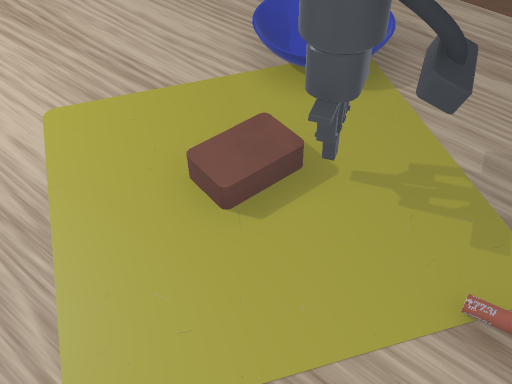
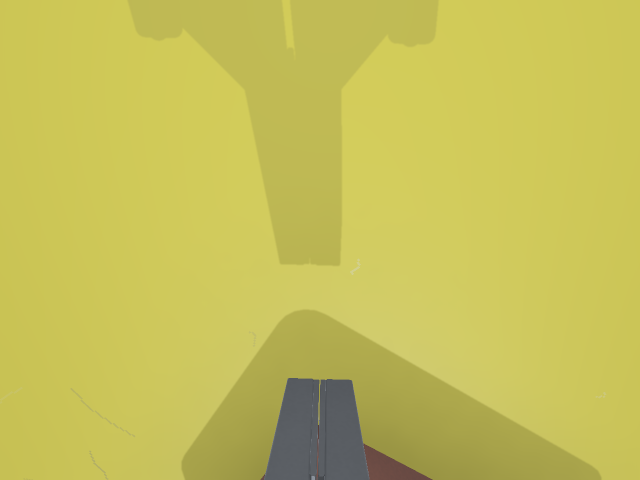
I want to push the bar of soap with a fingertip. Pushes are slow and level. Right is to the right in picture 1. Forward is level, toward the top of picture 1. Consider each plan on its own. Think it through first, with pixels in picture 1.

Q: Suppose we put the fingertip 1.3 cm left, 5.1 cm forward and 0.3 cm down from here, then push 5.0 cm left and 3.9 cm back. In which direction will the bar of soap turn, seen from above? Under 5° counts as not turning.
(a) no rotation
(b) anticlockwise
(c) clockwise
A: Center of mass: (246, 158)
Path: (311, 120) to (258, 148)
Looking along the push, its line passes 0.1 cm left of the center of mass.
That leaves almost no lever to turn it.
Answer: a

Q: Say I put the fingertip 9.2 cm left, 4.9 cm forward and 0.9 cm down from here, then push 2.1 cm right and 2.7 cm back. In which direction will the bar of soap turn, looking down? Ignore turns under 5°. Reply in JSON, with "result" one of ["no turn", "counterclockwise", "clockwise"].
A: Center of mass: (246, 158)
Path: (227, 128) to (250, 146)
Looking along the push, its line passes 1.4 cm left of the center of mass.
Pushing on the left turns it clockwise.
Answer: {"result": "clockwise"}

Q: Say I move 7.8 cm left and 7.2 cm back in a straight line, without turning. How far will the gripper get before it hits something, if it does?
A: Path of the gripper's tip: (329, 154) to (239, 216)
Height above the table: 2.1 cm to 2.1 cm
Nothing is in the way.
Answer: All the way

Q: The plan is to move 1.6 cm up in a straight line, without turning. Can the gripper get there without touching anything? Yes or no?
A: Path of the gripper's tip: (329, 154) to (331, 141)
Height above the table: 2.1 cm to 3.7 cm
Nothing is in the way.
Answer: Yes

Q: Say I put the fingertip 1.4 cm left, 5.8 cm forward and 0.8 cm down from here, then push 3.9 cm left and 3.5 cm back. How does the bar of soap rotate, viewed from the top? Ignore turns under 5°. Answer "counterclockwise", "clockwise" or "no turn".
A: Center of mass: (246, 158)
Path: (309, 120) to (269, 144)
The line of the push goes through the center of mass.
That leaves almost no lever to turn it.
Answer: no turn
